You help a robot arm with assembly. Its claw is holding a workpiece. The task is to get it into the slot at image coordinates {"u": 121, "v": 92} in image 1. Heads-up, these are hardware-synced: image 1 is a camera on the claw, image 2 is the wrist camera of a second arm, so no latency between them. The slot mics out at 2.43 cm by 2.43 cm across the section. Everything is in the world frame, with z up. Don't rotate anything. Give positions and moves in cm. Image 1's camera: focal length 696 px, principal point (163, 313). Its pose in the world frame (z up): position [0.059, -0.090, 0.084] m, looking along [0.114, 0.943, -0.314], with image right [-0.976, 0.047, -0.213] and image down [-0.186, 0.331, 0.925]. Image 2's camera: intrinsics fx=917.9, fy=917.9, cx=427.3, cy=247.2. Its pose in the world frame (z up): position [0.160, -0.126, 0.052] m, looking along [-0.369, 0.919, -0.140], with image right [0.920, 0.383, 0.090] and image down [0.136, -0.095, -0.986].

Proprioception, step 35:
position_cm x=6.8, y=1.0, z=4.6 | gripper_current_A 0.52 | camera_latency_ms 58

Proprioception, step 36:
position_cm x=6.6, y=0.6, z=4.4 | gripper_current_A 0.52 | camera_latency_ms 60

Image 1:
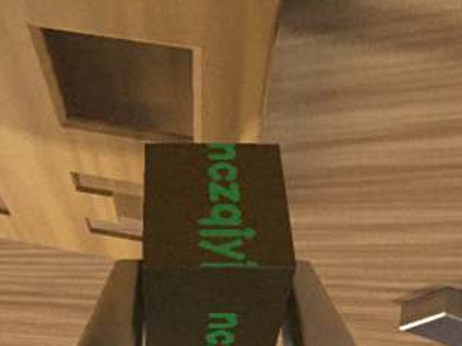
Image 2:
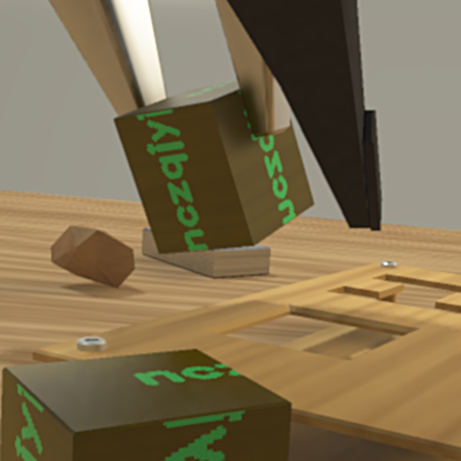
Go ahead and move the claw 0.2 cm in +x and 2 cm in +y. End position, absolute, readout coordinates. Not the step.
x=6.8, y=2.6, z=4.4
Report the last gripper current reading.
0.52 A
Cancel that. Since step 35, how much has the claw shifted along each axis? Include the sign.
x=-0.2, y=-0.4, z=-0.2
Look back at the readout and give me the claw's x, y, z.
x=6.6, y=0.6, z=4.4
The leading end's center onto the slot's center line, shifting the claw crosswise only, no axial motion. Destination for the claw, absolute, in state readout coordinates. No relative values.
x=8.4, y=0.4, z=4.4
